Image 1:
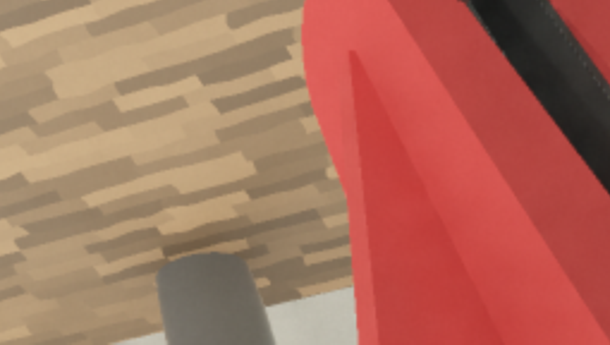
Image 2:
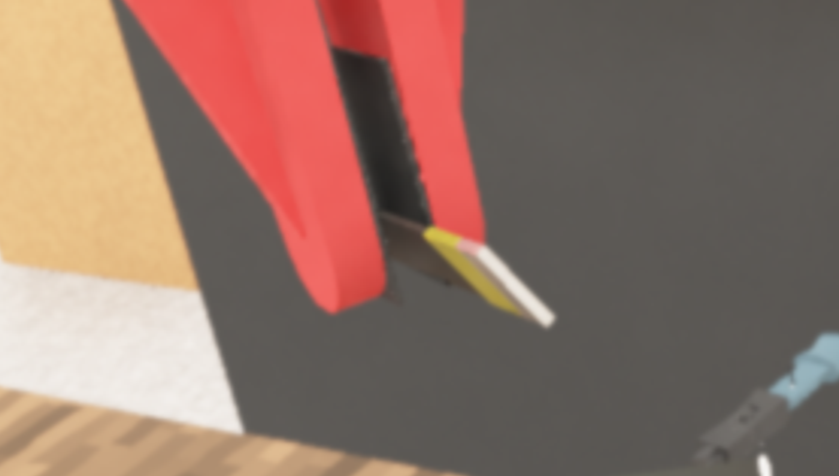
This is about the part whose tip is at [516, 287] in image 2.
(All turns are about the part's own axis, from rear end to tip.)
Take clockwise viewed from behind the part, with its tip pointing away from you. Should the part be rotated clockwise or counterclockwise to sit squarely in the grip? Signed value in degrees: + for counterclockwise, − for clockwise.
29
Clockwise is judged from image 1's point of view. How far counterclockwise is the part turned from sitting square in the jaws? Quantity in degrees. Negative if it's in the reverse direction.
-29
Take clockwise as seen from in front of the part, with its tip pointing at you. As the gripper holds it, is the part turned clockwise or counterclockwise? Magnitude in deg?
Counterclockwise, 29°
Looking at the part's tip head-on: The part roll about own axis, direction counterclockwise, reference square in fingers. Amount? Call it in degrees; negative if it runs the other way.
29
